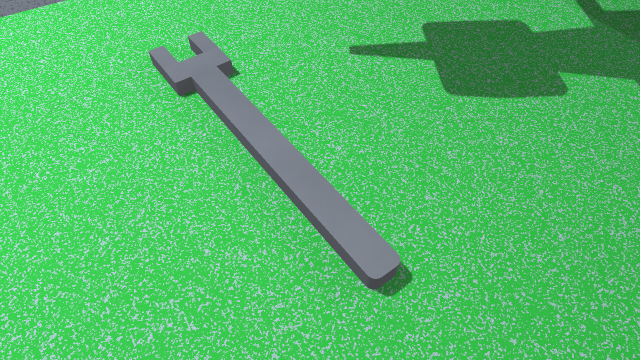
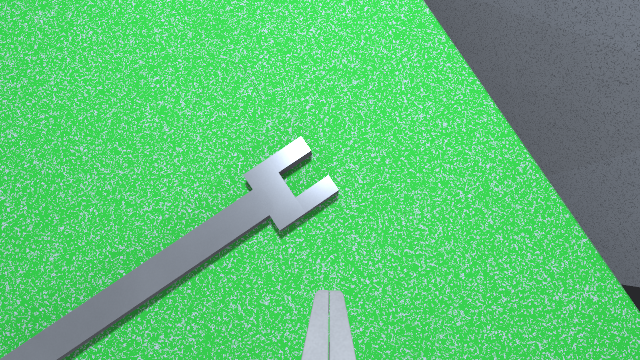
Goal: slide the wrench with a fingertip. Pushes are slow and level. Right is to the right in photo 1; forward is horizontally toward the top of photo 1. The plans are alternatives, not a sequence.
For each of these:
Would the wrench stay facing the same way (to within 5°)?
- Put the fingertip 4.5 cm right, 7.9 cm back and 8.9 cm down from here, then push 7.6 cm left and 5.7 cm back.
No
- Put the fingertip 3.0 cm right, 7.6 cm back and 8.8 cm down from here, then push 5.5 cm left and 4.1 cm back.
No
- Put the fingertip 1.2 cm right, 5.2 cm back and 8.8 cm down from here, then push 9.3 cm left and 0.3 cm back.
No
